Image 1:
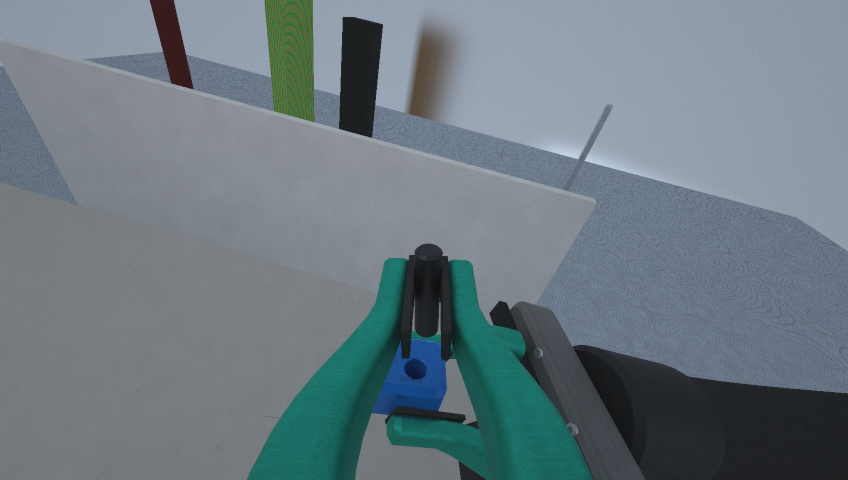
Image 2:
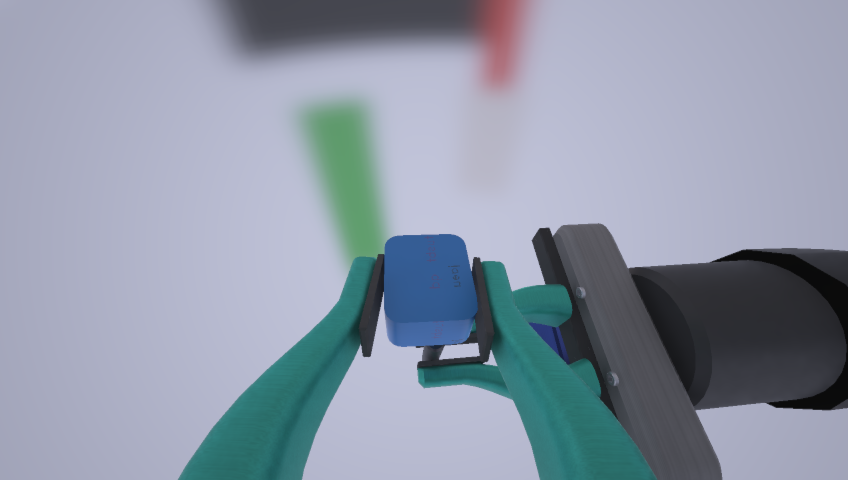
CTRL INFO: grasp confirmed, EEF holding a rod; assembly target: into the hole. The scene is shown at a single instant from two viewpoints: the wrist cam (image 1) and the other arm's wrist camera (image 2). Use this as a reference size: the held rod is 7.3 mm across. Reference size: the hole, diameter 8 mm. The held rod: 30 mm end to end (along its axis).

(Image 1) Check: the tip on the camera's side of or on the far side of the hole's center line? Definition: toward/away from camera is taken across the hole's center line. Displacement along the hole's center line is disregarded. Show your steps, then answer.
Image 1: tip at [426, 329], hole at [415, 368]
Image 2: tip at [435, 340], hole at [435, 311]
Let g be the gap along the axis, d the offset away from image 1's camera, and s the offset to the right in image 1
s ≈ -0.3 mm
In image 1 it looks 11.6 mm out along the axis: 0.58 g + 0.82 d = 11.6
In image 2 it looks 1.3 mm across the axis (right is positive): -0.9 d + 0.43 s = 1.3
Solving: g = 22.2 mm, d = -1.6 mm
=> camera's side
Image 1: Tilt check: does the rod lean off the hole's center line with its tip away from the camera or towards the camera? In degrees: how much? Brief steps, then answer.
Tip at [426, 329]
30 mm back along its center line: [428, 251]
If it were straight, that would be at [448, 252]
The difference has a component of 2.6 px towards the camera
At about 2.19 px/mm, that's 2.6 / 2.19 = 1.2 mm
Its tail end leans asin(1.2 / 30) = 2° that way, so its tip points away from the camera
=> away, 2°
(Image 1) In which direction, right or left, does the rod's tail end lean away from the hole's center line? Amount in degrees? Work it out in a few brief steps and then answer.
Tip at [426, 329]
30 mm back along its center line: [428, 251]
If it were straight, that would be at [448, 252]
The difference has a component of 19.7 px left
At about 3.88 px/mm, that's 19.7 / 3.88 = 5.1 mm
Its tail end leans asin(5.1 / 30) = 10° that way, so its tip points right
=> left, 10°
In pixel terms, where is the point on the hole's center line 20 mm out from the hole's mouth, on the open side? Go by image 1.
[426, 331]
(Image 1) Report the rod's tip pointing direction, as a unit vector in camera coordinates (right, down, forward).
[-0.02, 0.83, 0.56]
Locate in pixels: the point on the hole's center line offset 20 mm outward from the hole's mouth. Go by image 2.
[432, 340]
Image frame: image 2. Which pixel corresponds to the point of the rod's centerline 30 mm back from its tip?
[430, 358]
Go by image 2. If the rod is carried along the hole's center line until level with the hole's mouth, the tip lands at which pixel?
[440, 309]
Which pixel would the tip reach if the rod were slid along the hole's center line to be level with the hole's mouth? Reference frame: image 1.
[413, 371]
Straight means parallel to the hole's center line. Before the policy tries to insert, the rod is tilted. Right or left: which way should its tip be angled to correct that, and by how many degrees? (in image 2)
Left, 2 degrees
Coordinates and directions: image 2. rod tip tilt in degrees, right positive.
2
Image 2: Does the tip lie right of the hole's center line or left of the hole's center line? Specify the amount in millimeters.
right, 1.3 mm
